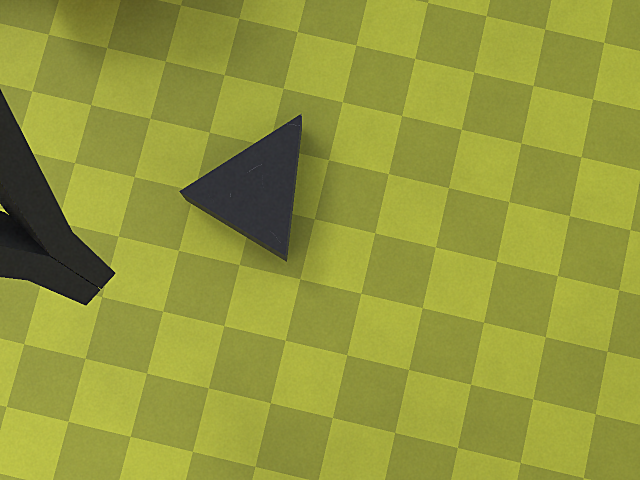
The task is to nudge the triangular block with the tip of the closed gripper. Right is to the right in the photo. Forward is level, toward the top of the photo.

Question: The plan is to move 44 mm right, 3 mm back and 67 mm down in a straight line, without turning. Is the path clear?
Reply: No.
